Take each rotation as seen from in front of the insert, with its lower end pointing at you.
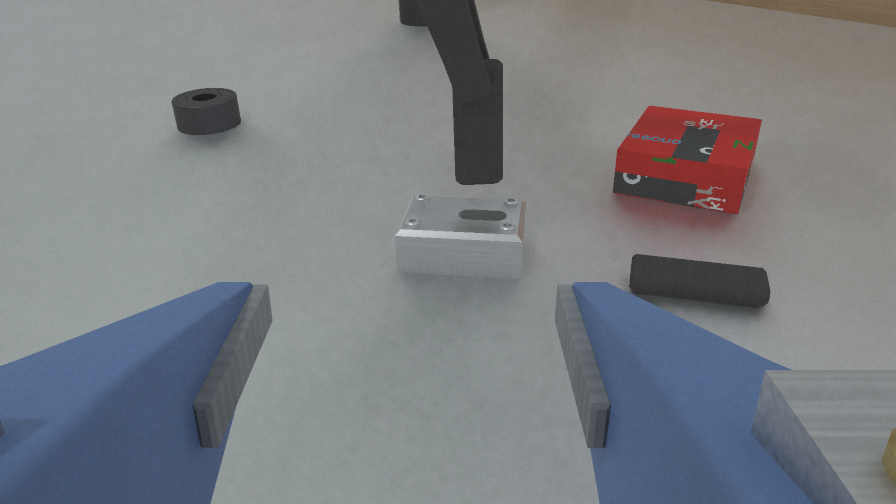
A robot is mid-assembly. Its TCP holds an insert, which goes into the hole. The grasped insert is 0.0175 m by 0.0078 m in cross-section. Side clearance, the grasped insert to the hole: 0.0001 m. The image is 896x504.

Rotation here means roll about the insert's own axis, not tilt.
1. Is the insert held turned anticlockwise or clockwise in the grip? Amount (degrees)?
Clockwise, 10°

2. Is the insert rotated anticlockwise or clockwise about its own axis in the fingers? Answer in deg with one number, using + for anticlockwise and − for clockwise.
-10

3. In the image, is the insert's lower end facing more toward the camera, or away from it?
Away
